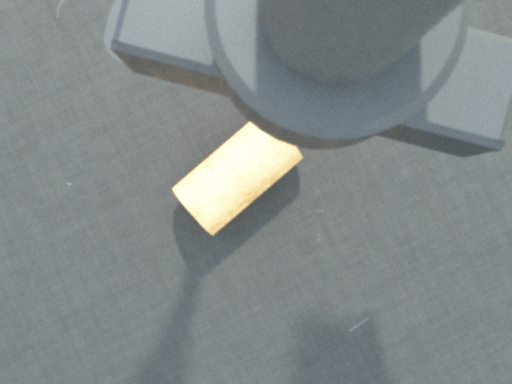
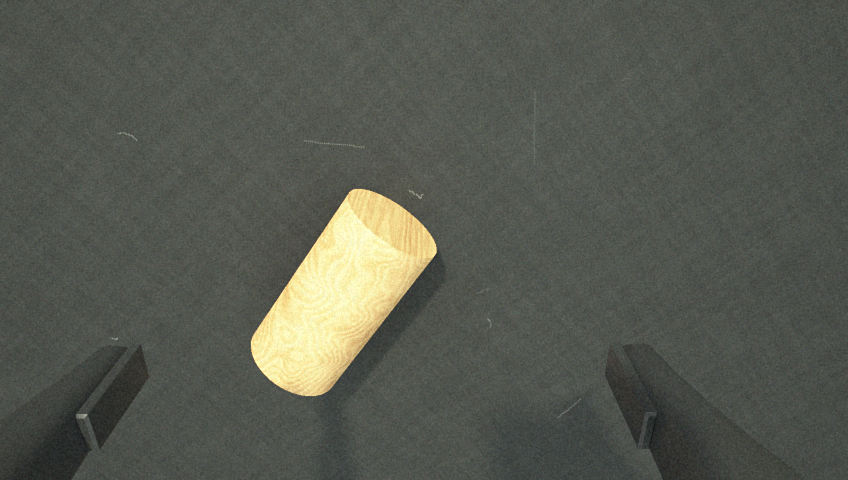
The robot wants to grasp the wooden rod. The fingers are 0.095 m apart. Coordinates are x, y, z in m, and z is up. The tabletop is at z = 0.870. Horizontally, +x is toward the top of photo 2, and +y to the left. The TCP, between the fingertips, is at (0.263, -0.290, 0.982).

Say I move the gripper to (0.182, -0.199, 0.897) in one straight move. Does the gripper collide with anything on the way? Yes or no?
Yes

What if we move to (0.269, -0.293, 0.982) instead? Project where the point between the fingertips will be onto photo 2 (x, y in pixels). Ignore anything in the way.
(387, 334)

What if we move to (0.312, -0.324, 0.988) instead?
(573, 133)

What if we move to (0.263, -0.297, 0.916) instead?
(413, 228)

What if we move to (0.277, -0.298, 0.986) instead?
(411, 308)

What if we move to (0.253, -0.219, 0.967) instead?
(83, 353)

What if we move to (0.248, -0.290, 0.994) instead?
(374, 455)

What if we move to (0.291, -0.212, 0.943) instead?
(66, 168)
